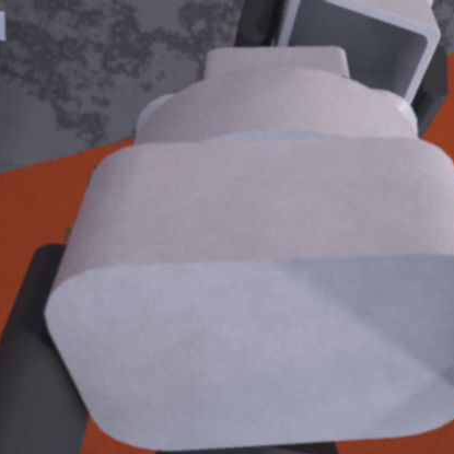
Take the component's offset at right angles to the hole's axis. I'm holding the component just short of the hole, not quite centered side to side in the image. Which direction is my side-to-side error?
Leftward.
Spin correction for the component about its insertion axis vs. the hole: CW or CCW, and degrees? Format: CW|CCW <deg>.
CW 17.6
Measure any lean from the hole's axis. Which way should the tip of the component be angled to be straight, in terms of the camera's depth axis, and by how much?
Away from the camera, 3.5°
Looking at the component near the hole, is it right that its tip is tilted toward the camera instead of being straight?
Yes
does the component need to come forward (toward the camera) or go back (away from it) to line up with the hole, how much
forward, 5.2 mm
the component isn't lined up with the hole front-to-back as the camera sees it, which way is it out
back, away from the camera
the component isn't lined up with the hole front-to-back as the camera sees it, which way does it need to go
forward, toward the camera
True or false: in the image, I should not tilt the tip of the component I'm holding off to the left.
True
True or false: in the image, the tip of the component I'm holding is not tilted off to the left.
False
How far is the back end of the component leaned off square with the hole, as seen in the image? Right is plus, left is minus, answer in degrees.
4.1°
